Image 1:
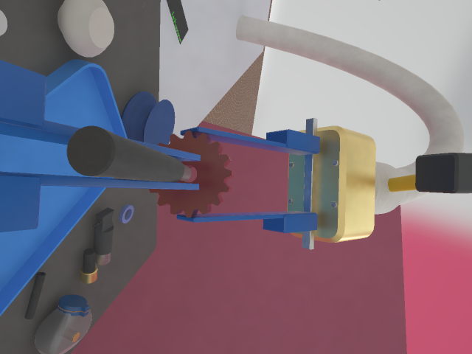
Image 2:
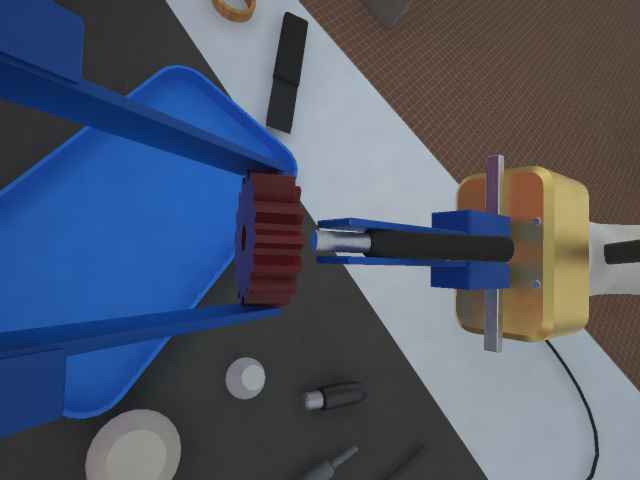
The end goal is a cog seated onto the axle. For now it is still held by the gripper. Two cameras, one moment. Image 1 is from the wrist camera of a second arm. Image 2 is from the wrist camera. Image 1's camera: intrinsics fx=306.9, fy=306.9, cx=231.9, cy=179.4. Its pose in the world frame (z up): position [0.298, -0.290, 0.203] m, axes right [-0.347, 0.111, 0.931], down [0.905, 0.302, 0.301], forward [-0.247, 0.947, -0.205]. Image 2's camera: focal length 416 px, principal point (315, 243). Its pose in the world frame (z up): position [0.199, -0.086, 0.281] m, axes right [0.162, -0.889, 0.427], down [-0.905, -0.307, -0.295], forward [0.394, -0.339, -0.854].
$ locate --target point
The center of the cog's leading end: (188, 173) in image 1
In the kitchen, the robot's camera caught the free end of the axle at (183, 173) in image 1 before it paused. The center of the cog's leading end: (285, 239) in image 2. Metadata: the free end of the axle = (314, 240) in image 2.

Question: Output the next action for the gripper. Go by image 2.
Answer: It's lined up and straight, so guide it straight on.
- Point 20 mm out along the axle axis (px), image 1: (191, 174)
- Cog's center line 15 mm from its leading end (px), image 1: (193, 175)
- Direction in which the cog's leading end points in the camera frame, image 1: [-0.08, -0.03, -1.00]
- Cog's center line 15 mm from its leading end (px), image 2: (245, 238)
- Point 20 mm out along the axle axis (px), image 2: (262, 238)
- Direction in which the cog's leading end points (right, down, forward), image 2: [0.95, 0.04, 0.32]
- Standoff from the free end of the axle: 11.3 mm
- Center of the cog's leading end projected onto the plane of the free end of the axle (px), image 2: (313, 241)
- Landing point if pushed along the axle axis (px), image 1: (183, 172)

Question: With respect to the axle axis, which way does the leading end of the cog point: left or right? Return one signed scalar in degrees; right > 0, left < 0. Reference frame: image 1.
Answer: 0

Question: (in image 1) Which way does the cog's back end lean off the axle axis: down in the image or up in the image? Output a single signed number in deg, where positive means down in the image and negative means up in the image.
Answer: 0
